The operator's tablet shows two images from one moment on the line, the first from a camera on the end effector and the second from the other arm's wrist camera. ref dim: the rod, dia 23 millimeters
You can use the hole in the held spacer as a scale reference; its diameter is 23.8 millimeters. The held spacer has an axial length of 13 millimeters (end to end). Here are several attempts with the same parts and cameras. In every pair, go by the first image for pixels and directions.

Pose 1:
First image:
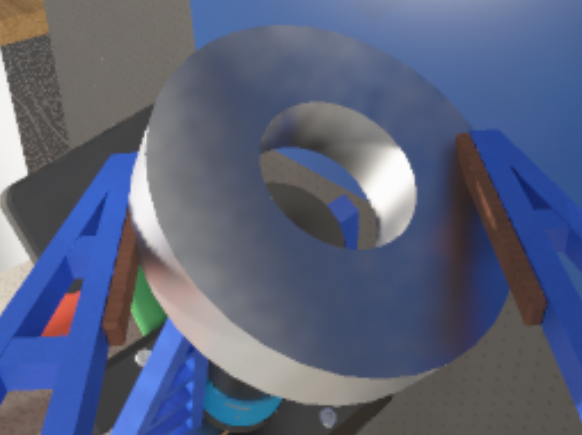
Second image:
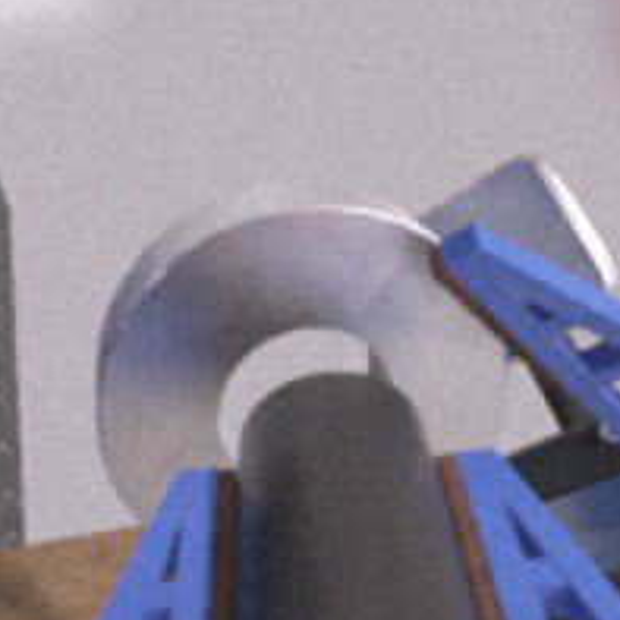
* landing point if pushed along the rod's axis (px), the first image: (296,242)
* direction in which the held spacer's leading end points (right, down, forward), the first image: [-0.29, 0.62, 0.73]

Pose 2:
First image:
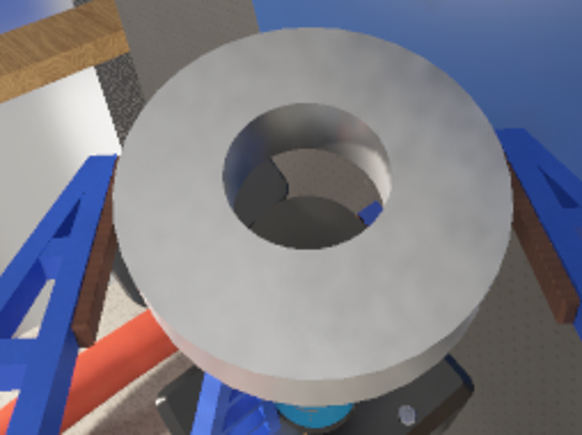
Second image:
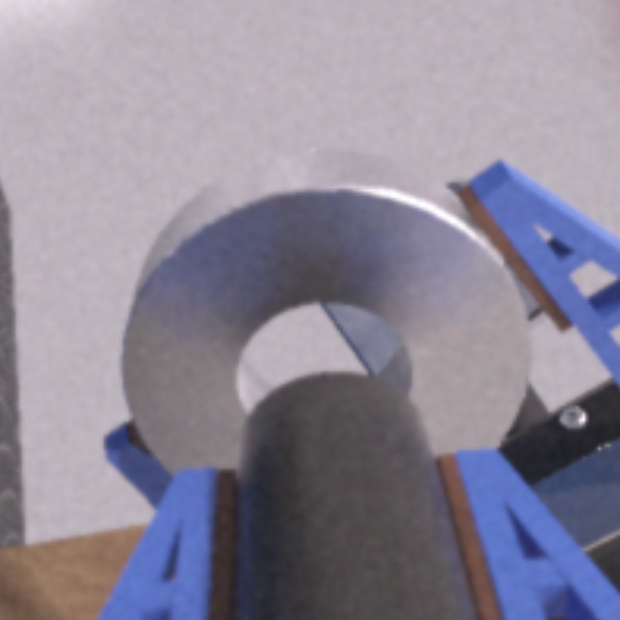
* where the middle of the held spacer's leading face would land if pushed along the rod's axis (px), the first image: (309,254)
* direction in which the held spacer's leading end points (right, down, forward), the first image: [0.09, 0.63, 0.77]

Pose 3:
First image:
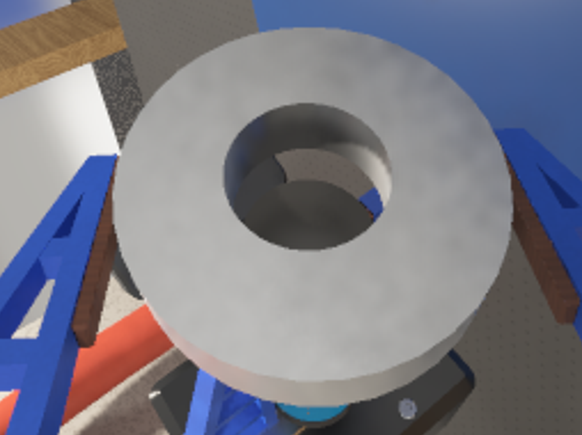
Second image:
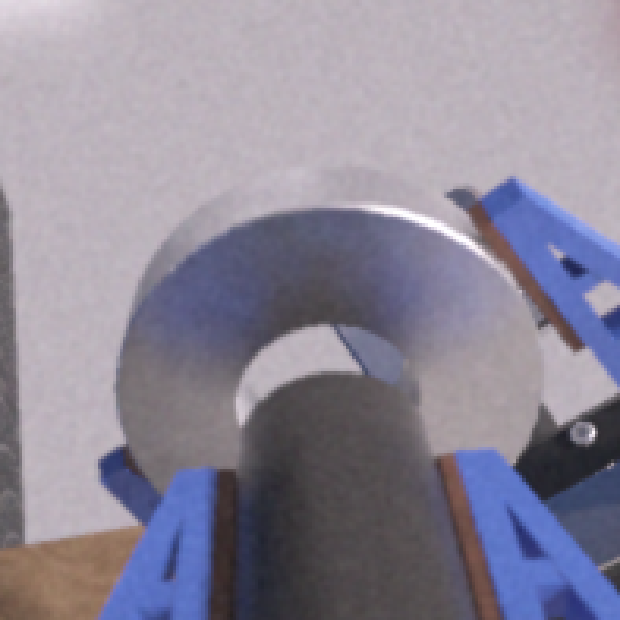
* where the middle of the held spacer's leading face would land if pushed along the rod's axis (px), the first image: (308,239)
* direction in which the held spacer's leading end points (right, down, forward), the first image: [0.08, 0.63, 0.77]

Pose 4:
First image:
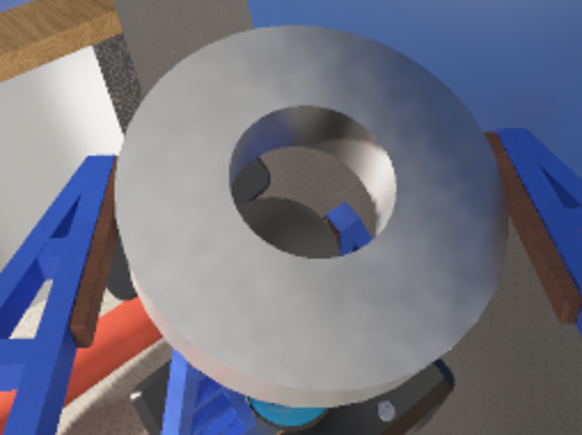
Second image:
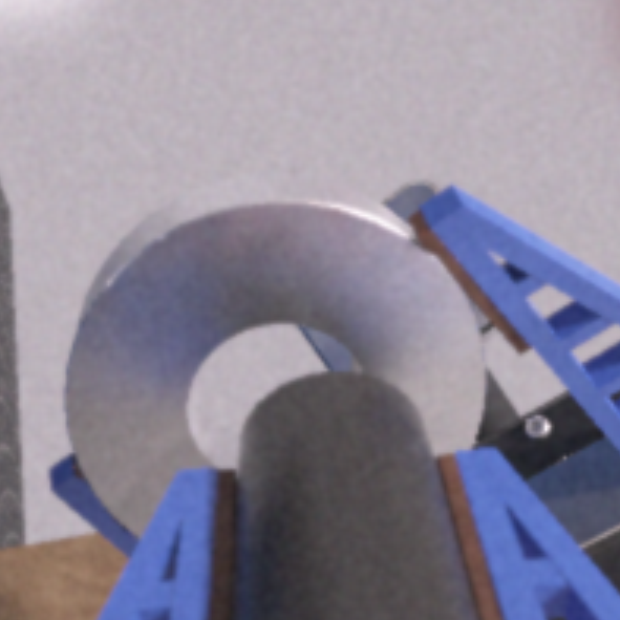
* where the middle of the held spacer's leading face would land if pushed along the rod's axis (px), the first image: (302,238)
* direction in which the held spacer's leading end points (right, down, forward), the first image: [-0.06, 0.58, 0.81]

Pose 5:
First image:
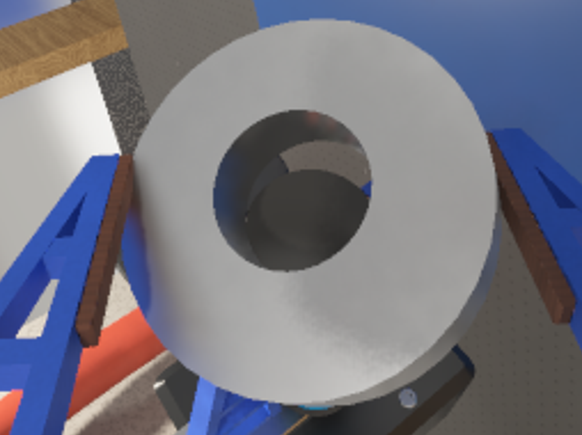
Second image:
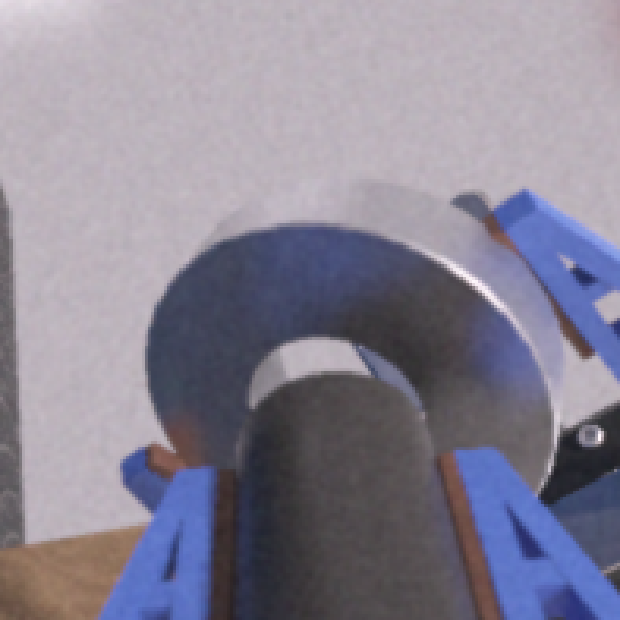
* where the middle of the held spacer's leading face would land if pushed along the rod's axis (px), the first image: (315,238)
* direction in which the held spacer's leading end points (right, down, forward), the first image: [0.37, 0.45, 0.81]

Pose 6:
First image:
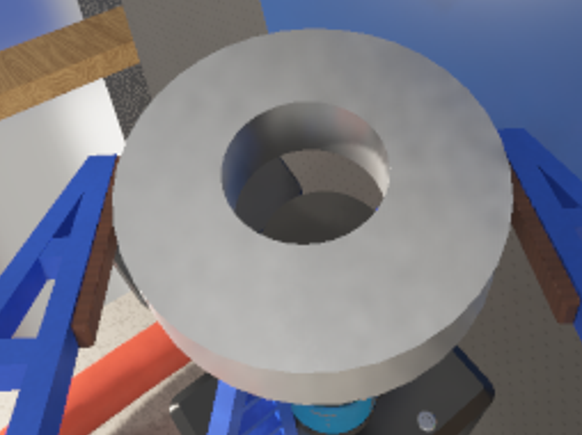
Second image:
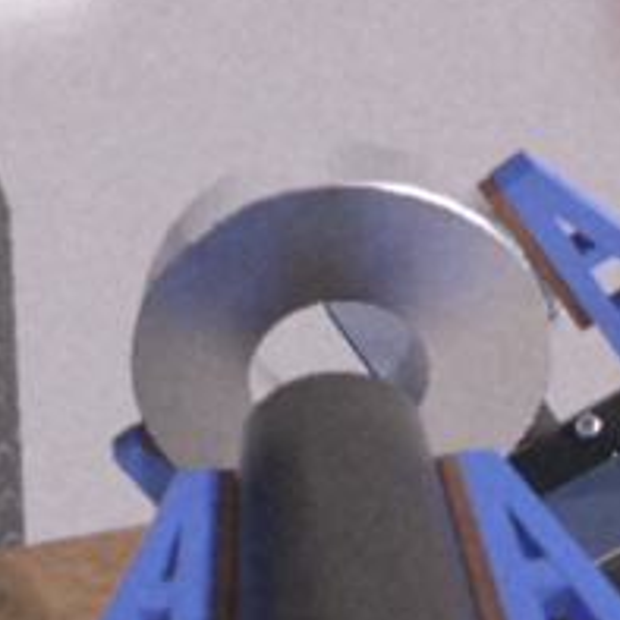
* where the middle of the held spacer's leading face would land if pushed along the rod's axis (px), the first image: (312,250)
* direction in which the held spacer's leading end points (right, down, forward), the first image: [0.13, 0.66, 0.74]
